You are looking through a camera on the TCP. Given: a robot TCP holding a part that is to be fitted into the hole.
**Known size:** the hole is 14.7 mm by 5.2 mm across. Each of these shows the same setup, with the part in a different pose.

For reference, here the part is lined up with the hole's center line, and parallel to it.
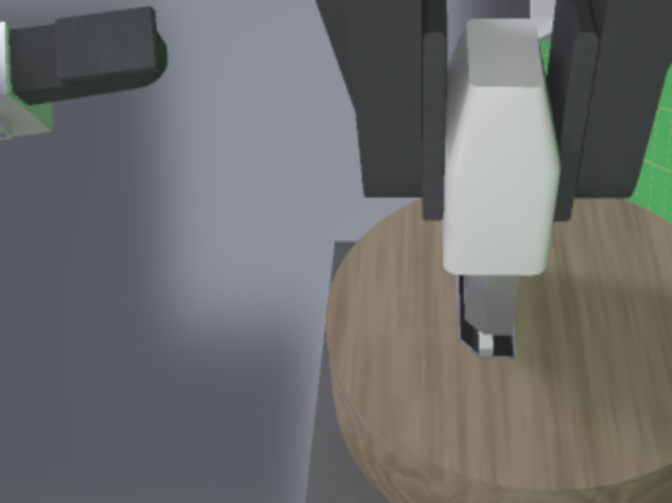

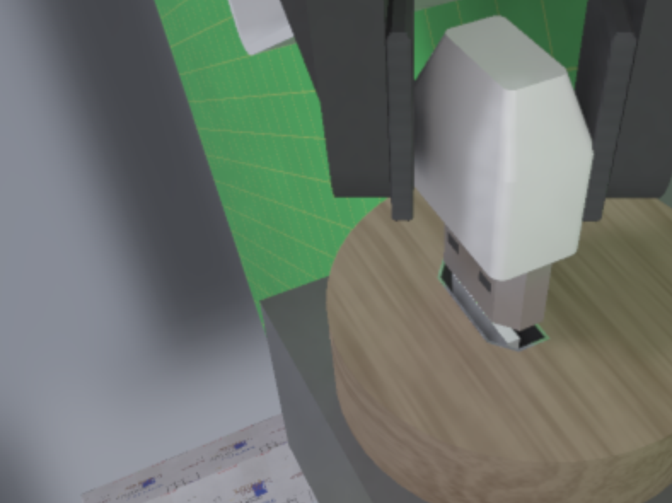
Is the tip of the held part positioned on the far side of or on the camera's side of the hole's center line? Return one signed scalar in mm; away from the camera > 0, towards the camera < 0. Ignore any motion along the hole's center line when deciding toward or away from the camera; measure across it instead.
0.0
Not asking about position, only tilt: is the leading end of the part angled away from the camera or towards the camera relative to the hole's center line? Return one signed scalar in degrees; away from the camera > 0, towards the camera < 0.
0
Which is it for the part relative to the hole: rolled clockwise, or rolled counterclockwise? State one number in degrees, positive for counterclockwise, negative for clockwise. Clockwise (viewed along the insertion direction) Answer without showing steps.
0
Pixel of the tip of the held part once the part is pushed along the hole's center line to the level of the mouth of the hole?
(485, 299)

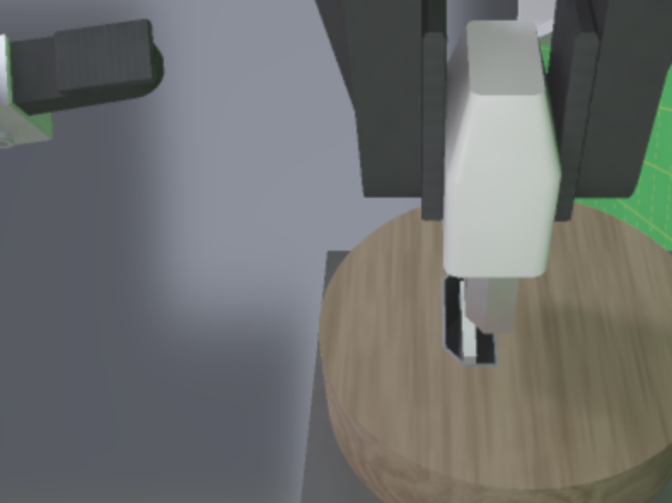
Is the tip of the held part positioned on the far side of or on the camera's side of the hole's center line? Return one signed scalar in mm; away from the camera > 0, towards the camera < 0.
-2.2
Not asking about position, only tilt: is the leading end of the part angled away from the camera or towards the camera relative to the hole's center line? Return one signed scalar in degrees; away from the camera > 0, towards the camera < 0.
2
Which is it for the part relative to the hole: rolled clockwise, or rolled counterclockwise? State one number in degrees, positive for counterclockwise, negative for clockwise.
0
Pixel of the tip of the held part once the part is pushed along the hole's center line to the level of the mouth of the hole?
(481, 328)

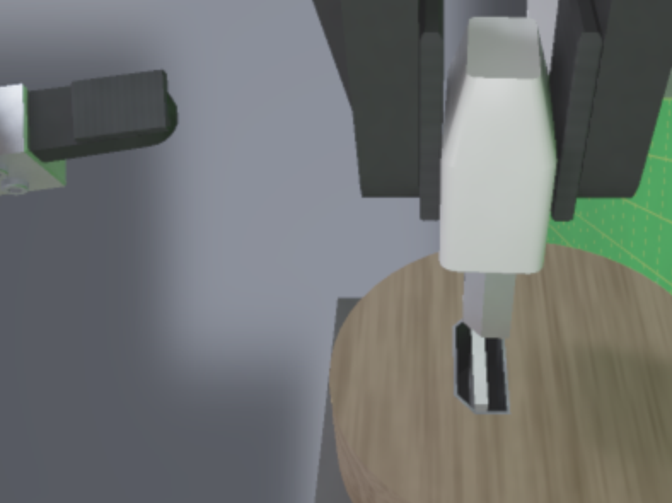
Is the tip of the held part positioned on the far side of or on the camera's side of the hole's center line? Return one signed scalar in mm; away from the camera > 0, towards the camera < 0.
-0.1
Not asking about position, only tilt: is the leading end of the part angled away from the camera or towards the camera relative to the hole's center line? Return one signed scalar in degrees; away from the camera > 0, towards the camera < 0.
-1
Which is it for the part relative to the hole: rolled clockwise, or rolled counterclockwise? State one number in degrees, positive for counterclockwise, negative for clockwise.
-3
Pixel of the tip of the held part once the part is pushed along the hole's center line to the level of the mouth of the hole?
(480, 360)
